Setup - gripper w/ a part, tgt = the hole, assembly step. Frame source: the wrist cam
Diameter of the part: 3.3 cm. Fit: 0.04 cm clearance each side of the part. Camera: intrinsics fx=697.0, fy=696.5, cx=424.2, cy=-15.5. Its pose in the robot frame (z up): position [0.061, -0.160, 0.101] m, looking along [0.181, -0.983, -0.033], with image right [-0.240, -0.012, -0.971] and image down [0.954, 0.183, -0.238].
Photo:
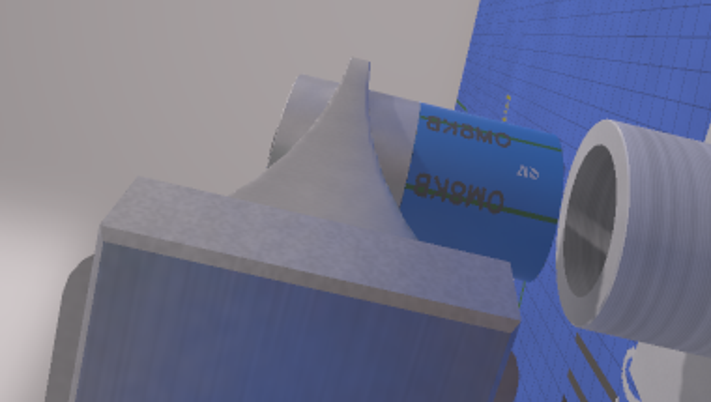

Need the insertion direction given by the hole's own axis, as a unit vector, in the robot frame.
[0.00, 0.00, -1.00]
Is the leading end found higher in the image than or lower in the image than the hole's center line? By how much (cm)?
higher, 0.02 cm
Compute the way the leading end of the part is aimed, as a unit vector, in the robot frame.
[0.00, 0.00, -1.00]
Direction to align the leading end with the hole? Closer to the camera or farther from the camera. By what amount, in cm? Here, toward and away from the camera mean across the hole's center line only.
closer, 0.03 cm
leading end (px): (541, 206)
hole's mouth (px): (587, 218)
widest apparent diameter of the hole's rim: 154 px
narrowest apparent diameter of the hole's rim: 49 px
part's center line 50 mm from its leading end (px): (328, 155)
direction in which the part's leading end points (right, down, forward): [0.97, 0.24, 0.03]
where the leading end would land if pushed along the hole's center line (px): (587, 217)
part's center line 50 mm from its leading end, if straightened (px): (328, 156)
